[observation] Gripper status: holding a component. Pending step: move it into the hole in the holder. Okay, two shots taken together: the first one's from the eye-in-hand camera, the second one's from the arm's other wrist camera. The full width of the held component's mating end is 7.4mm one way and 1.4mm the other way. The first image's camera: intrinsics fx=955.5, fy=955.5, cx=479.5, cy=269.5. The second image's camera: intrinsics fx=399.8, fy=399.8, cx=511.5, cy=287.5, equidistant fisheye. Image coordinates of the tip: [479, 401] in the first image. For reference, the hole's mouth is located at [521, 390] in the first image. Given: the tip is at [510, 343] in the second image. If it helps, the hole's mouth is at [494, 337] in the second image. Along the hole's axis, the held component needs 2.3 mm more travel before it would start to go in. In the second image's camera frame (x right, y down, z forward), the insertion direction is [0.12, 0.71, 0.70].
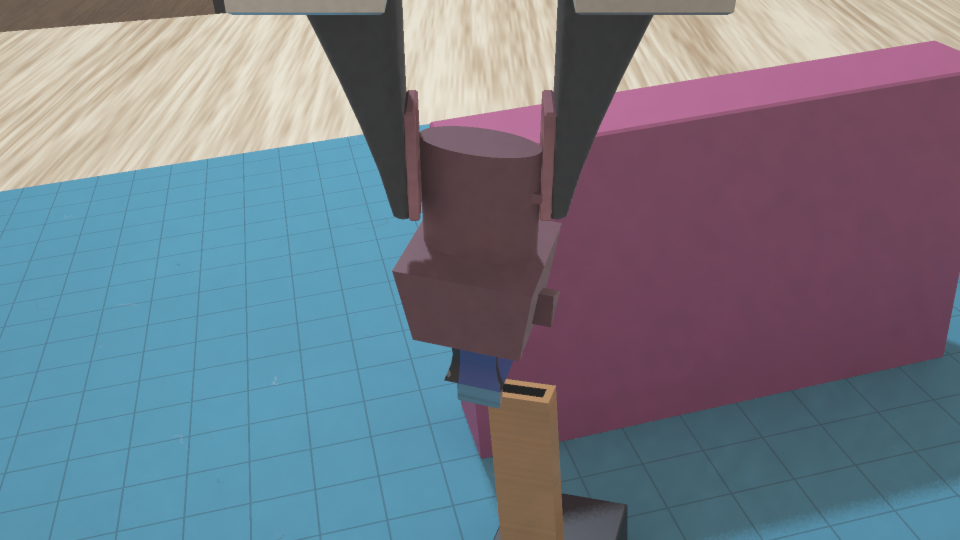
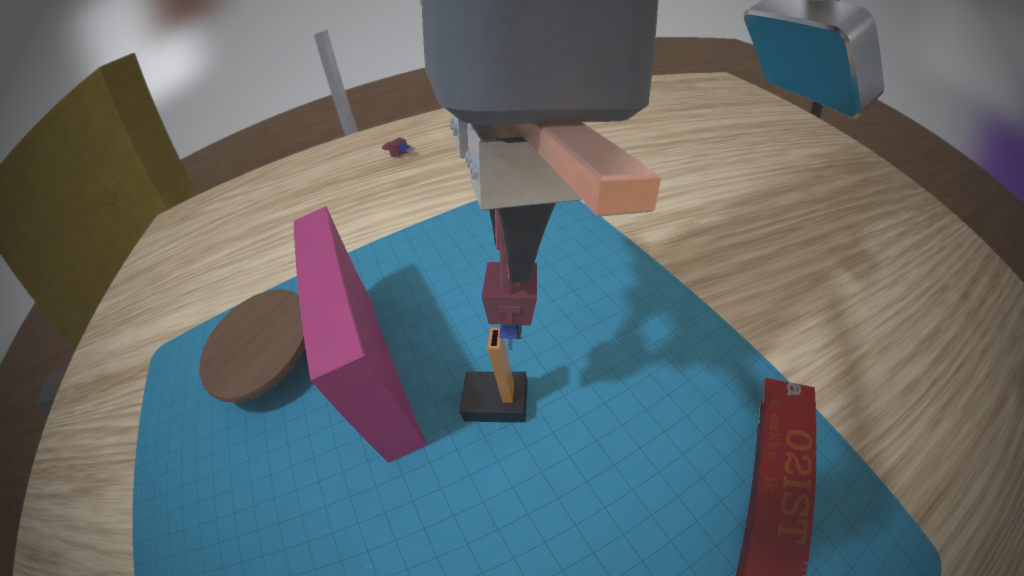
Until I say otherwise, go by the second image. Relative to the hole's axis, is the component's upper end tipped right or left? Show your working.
Tip at [510, 343]
20 mm back along its center line: [510, 305]
If it were straight, that would be at [504, 310]
The difference has a component of 7.5 px right
At about 2.74 px/mm, that's 7.5 / 2.74 = 2.7 mm
Its upper end leans asin(2.7 / 20) = 8° that way, so its tip points left
Final answer: right

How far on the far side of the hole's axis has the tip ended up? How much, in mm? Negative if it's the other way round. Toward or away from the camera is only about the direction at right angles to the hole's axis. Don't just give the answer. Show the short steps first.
The second image: tip at [510, 343], hole at [494, 337]
The first image: tip at [479, 401], hole at [521, 390]
Let g be the gap along the axis, d the offset away from the second image's camera, and s the offset to the right in the second image
s ≈ 5.9 mm
In the second image it looks -3.8 mm out along the axis: 0.63 g + 0.77 d - 0.02 s = -3.8
In the first image it looks -1.4 mm out along the axis: 0.8 g - 0.04 d - 0.6 s = -1.4
Solving: g = 2.3 mm, d = -6.7 mm
Final answer: -6.7

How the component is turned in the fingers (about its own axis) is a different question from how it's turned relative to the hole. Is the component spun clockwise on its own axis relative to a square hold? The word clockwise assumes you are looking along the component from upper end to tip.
yes

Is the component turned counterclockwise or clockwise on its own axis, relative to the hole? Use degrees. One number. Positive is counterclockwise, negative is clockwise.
2

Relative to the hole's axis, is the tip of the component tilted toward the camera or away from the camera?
toward

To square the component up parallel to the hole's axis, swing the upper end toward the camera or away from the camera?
toward
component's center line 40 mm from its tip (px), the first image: [479, 202]
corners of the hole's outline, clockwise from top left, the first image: [500, 382], [546, 389], [543, 397], [496, 391]
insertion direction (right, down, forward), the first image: [0.08, 0.86, 0.50]
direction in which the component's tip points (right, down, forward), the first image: [0.00, 0.79, 0.62]
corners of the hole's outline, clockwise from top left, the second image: [492, 330], [498, 330], [496, 346], [490, 346]
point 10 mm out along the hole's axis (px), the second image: [490, 322]
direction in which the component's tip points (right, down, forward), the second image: [0.00, 0.79, 0.62]
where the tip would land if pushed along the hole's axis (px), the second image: [511, 347]
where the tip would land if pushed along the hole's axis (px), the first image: [480, 412]
